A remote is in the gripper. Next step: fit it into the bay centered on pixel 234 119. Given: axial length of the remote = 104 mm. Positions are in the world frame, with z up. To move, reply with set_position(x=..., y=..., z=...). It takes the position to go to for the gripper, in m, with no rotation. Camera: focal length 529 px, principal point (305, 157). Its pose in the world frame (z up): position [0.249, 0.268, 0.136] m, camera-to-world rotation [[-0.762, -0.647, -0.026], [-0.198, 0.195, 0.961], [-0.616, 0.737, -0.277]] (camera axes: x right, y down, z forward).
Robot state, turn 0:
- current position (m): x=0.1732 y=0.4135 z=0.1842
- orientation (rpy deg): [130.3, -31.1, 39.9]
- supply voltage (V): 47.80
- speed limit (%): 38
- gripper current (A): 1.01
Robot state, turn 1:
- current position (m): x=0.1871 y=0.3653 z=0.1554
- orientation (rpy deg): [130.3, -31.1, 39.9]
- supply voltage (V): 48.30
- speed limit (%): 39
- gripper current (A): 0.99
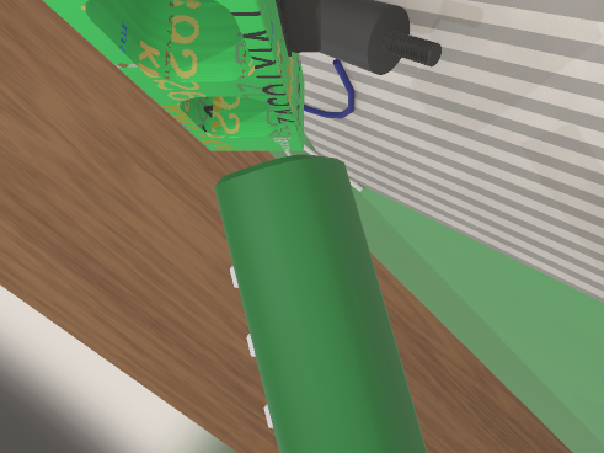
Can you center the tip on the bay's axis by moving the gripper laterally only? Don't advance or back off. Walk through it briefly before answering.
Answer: Now at x=0.1871 y=0.3653 z=0.1554
Move by x=0.0068 y=0.0179 z=0.0054
x: 0.1871 + 0.0068 = 0.1939
y: 0.3653 + 0.0179 = 0.3832
z: 0.1554 + 0.0054 = 0.1608
Answer: set_position(x=0.1939, y=0.3832, z=0.1608)

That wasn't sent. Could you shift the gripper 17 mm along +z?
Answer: set_position(x=0.1871, y=0.3653, z=0.1724)

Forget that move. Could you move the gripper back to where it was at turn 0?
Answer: set_position(x=0.1732, y=0.4135, z=0.1842)

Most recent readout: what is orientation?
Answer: [130.3, -31.1, 39.9]
